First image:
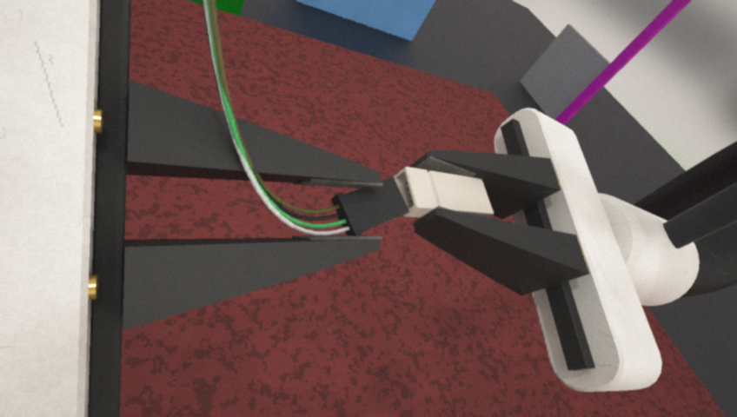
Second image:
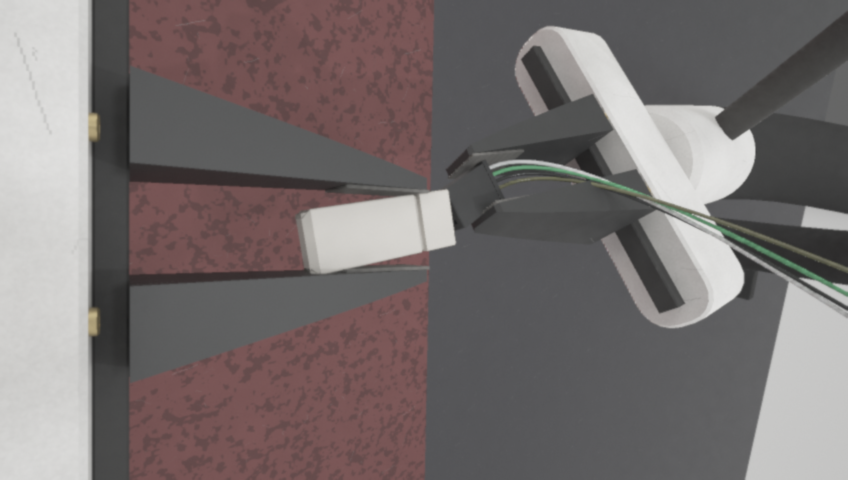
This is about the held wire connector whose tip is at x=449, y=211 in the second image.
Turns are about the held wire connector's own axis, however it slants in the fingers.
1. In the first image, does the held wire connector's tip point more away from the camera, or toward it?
Away

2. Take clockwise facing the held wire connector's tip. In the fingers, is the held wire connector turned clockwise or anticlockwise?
Clockwise

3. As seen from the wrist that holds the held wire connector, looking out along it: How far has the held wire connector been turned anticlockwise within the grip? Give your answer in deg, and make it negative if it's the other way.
16.2
